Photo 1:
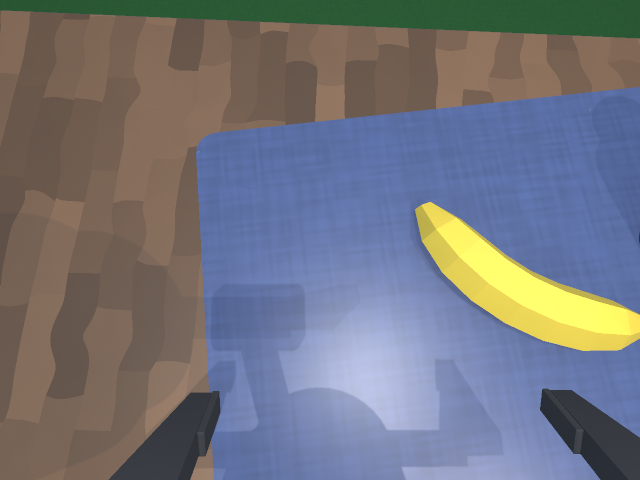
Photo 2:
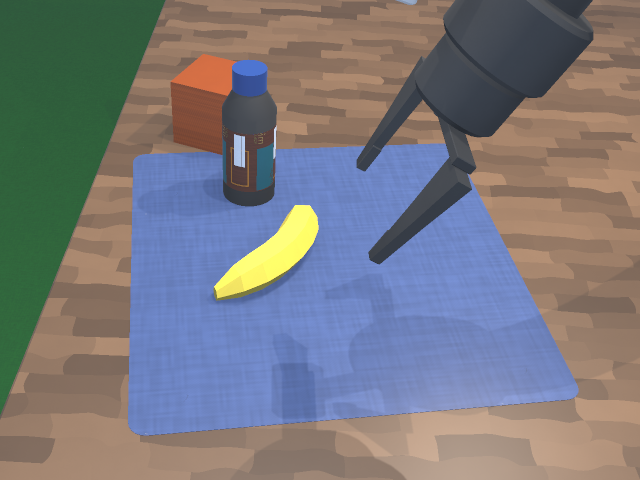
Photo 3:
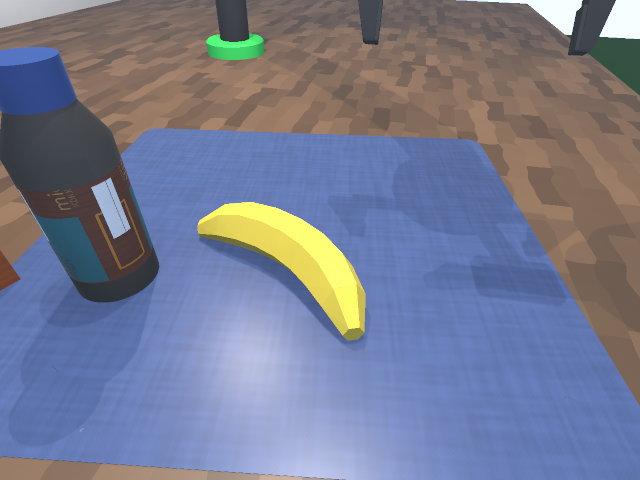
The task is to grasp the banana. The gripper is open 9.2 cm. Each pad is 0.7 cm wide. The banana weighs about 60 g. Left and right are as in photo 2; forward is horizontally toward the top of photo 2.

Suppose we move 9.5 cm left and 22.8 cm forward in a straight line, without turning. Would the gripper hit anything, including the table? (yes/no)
yes
